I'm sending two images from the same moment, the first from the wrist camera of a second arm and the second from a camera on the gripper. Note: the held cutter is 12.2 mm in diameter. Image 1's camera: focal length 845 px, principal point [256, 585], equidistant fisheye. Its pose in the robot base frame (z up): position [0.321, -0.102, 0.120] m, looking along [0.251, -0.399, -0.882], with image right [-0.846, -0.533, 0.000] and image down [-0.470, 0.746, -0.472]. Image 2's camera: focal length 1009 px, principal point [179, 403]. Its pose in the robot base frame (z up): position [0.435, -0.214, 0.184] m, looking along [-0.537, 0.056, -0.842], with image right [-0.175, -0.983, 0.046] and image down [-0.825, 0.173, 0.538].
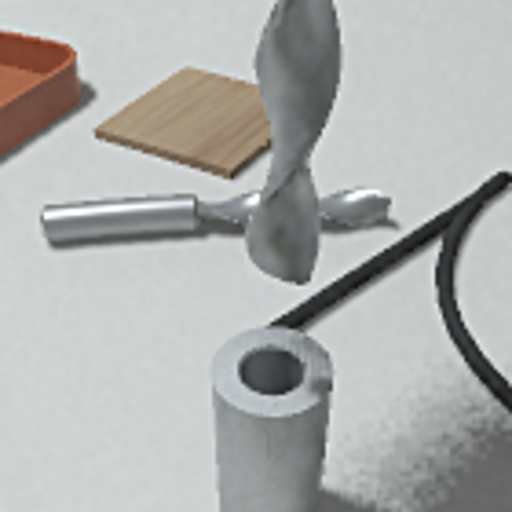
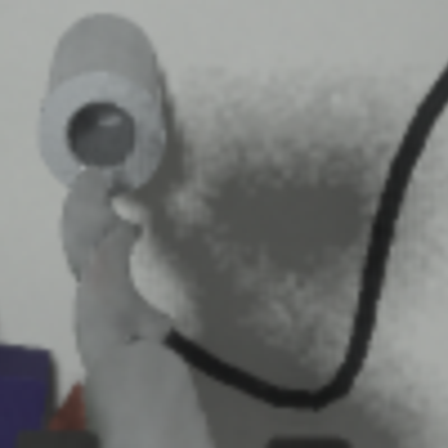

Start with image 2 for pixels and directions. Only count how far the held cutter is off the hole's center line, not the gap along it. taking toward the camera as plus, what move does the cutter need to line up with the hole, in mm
+1.8 mm
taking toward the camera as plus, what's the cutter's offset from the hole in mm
-1.8 mm
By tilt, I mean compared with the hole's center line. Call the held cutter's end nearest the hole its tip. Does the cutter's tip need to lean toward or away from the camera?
It needs to lean toward the camera.
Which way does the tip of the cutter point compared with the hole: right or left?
Left
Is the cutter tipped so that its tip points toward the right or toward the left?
Its tip points toward the left.
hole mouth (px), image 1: [272, 369]
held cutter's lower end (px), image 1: [279, 268]
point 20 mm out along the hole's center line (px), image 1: [274, 292]
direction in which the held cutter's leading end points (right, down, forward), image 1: [-0.05, 0.55, 0.83]
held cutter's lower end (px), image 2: [94, 200]
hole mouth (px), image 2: [101, 137]
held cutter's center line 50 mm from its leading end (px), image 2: [126, 342]
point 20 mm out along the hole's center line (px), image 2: [99, 174]
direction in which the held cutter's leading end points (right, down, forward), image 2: [-0.15, -0.51, 0.85]
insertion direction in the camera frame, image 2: [-0.05, -0.54, 0.84]
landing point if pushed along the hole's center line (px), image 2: [97, 146]
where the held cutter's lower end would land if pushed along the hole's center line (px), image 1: [276, 376]
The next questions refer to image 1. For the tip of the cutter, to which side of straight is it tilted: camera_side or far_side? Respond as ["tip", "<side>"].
["tip", "camera_side"]
